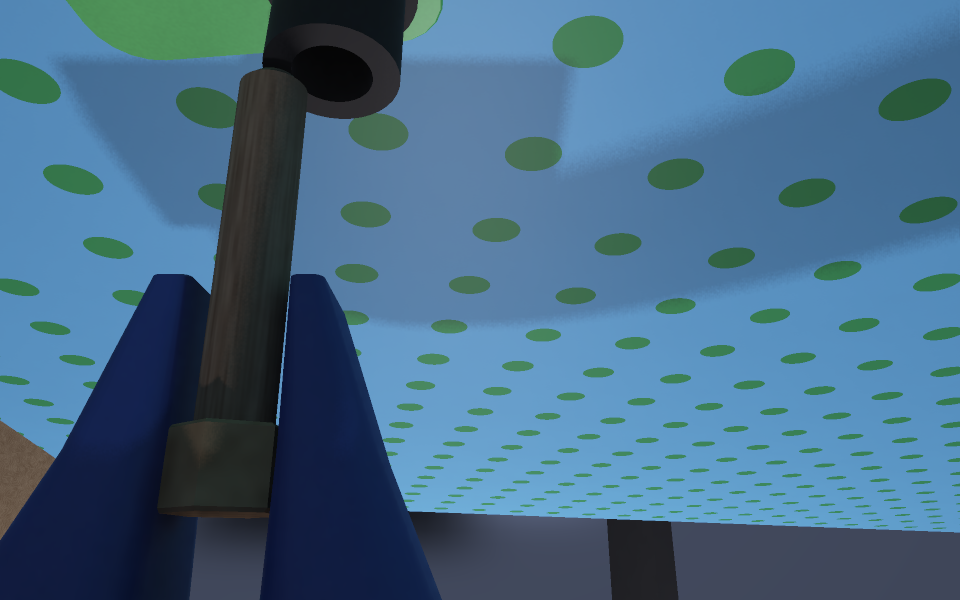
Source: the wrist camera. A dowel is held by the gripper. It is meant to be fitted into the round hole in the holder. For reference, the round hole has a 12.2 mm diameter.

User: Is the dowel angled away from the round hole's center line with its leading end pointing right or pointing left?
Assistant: left
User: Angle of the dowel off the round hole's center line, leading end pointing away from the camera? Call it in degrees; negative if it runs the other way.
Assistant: -4
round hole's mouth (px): [332, 75]
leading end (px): [275, 81]
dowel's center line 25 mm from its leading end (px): [257, 232]
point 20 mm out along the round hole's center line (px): [319, 186]
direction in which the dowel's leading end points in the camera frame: [0.00, -0.94, 0.34]
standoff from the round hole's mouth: 0.14 cm
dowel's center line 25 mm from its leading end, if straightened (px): [252, 225]
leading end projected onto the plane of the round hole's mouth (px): [276, 74]
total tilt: 5°
